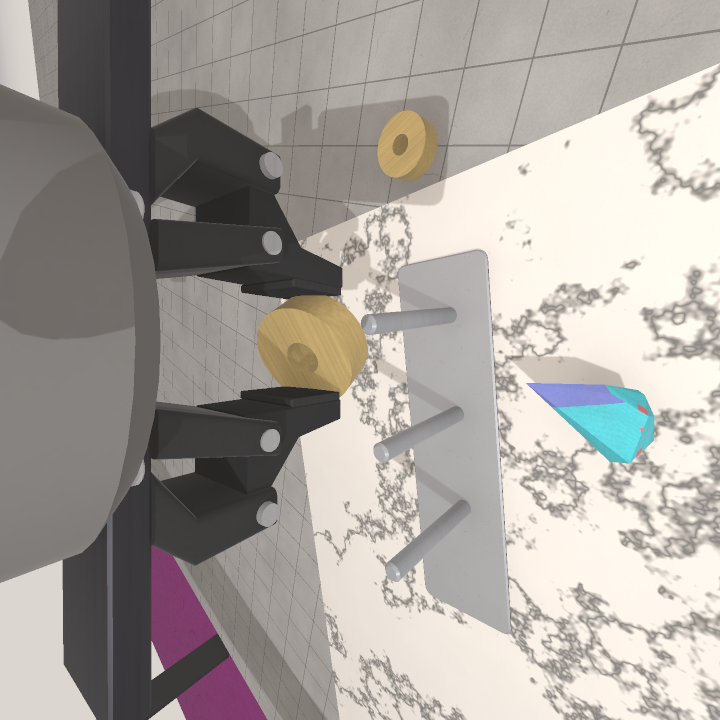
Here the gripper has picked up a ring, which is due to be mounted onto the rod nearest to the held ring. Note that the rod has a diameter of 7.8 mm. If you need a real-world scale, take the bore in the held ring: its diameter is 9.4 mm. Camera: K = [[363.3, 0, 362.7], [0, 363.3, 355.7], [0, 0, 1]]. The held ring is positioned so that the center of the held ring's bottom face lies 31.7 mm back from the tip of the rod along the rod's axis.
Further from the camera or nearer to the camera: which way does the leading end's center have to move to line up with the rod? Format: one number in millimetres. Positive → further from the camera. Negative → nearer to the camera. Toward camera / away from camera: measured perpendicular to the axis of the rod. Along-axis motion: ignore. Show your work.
Leading end at x=322, y=339, rod at x=366, y=324
Gap along the axis ≈ 31.7 mm
Pushed straight on, it lands at x=391, y=329
Its miss has a component of 24.5 px nearer to the camera
Scale that way ≈ 2.11 px/mm
Offset = 24.5 / 2.11 = 11.6 mm
Final answer: 11.6
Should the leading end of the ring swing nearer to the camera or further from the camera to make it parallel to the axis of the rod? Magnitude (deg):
13° nearer
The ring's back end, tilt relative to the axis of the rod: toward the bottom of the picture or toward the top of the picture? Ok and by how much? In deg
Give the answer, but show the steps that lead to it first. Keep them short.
Leading end at x=322, y=339
10 mm back along its center line: x=303, y=357
If it were straight, that would be at x=293, y=343
The difference has a component of 15.1 px toward the bottom of the picture
At about 3.79 px/mm, that's 15.1 / 3.79 = 4.0 mm
Its back end leans asin(4.0 / 10) = 24° that way, so its leading end points toward the top of the picture
Final answer: 24° down
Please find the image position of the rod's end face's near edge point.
x=372, y=324
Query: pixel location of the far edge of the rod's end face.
x=360, y=325
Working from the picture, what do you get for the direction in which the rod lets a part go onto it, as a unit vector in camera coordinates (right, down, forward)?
[0.68, -0.14, 0.72]
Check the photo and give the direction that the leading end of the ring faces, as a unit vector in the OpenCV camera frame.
[0.40, -0.51, 0.76]
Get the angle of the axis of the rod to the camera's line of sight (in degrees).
43
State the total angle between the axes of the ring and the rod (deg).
27
